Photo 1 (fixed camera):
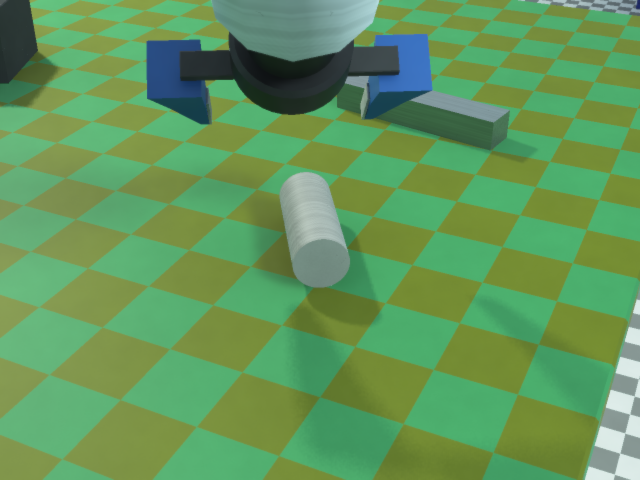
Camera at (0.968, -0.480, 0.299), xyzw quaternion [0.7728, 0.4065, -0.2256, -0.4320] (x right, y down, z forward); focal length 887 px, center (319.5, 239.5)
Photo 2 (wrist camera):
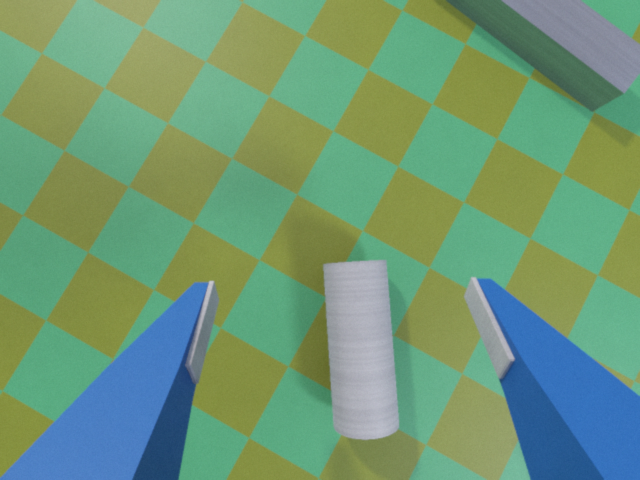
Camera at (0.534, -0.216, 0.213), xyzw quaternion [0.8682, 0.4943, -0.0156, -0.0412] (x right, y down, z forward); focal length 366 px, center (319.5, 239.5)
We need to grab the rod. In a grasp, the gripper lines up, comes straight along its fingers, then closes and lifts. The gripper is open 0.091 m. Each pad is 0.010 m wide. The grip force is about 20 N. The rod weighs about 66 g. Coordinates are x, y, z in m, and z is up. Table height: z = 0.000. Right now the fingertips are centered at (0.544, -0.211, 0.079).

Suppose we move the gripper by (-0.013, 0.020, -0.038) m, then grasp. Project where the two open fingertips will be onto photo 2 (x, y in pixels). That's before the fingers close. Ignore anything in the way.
(262, 239) and (454, 237)

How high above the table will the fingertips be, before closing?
0.041 m

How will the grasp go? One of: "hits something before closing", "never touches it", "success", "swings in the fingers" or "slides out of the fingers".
never touches it
